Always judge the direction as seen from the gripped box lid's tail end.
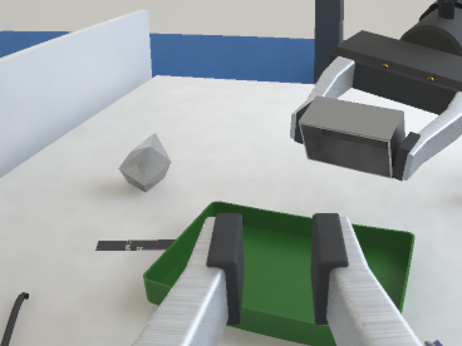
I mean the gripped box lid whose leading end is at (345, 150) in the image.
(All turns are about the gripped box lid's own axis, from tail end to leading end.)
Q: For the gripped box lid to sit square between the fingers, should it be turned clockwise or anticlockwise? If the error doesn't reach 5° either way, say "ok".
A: anticlockwise
